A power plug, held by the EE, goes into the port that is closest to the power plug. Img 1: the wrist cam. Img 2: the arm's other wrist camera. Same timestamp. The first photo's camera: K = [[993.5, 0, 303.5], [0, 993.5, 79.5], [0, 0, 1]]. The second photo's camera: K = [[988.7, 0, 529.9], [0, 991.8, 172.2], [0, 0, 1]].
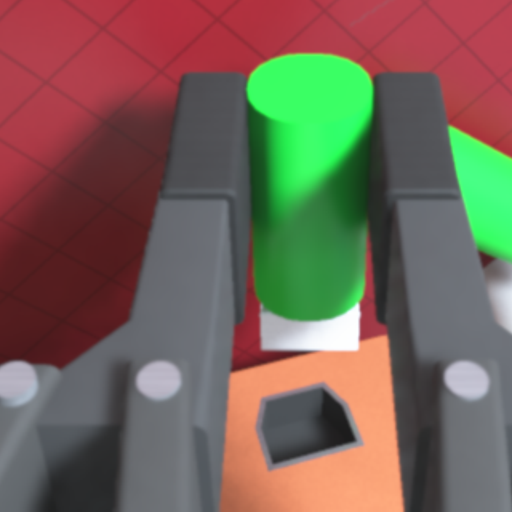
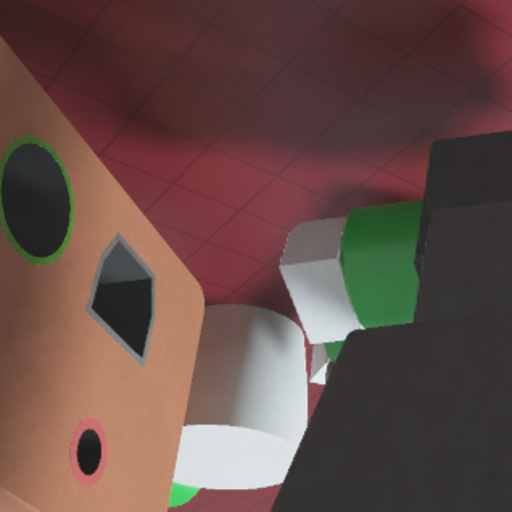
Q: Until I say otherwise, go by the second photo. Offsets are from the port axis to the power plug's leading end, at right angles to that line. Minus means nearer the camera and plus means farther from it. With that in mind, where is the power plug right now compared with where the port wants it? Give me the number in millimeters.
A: +1.0 mm
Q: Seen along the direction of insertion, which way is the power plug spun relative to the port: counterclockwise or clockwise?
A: It's spun clockwise.
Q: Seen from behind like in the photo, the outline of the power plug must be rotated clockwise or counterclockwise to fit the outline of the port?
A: counterclockwise
